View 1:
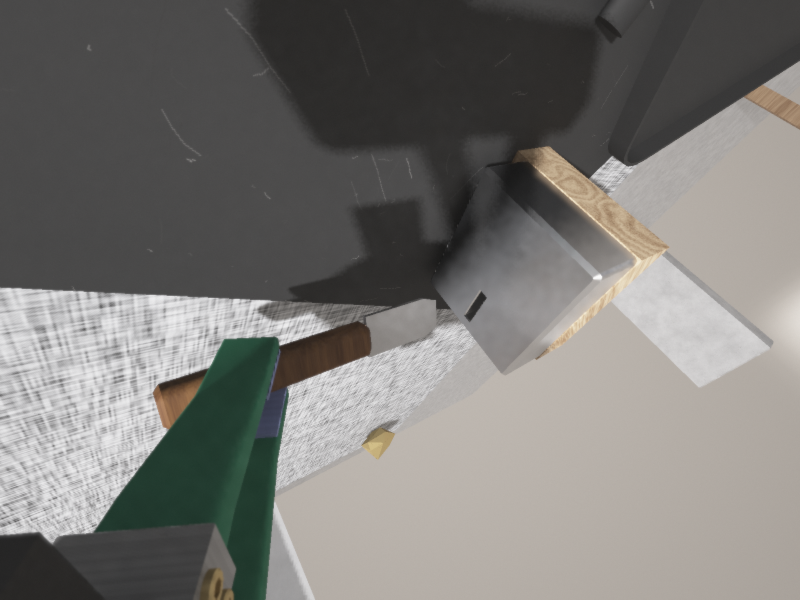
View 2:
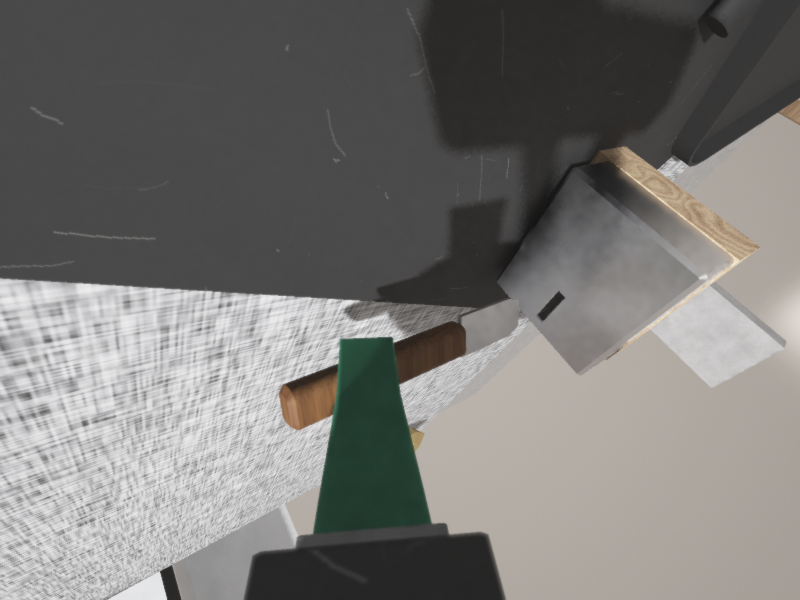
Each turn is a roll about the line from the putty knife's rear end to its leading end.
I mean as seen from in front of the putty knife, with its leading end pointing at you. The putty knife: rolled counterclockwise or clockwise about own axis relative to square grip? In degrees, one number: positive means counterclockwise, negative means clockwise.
-15
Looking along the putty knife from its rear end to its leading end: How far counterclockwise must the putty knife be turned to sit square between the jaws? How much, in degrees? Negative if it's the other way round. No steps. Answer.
-15
